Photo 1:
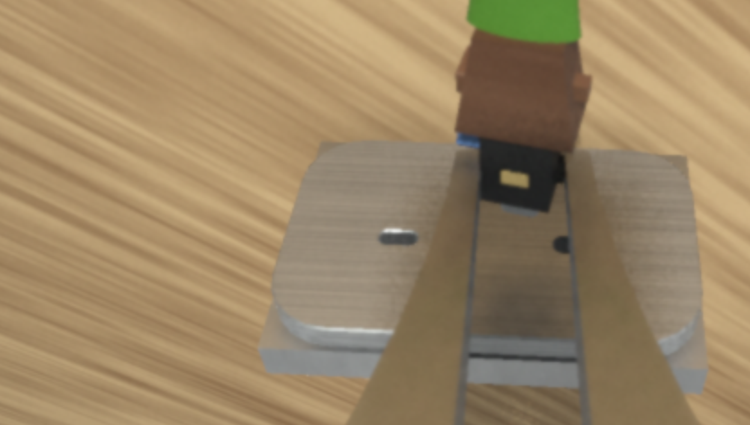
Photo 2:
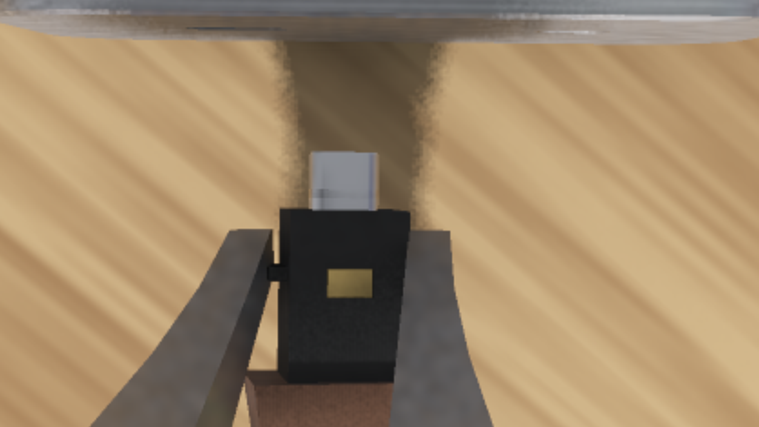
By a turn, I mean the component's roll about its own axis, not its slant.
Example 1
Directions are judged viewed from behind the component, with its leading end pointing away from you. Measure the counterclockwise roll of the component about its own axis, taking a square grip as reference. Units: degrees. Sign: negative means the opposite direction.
-14

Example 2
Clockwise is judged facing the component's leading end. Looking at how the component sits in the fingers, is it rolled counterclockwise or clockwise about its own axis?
counterclockwise
